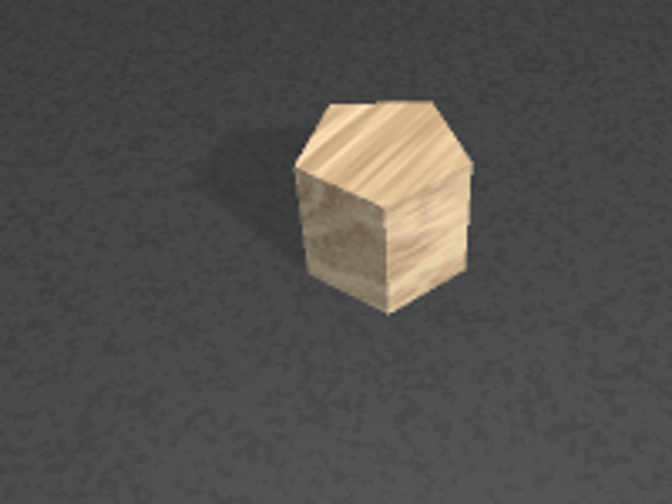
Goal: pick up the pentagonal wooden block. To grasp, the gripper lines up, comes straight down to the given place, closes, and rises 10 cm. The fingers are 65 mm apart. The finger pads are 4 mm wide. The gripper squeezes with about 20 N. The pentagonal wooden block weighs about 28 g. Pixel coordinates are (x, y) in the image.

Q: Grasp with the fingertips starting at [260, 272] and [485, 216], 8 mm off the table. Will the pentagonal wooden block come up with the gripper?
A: Yes.
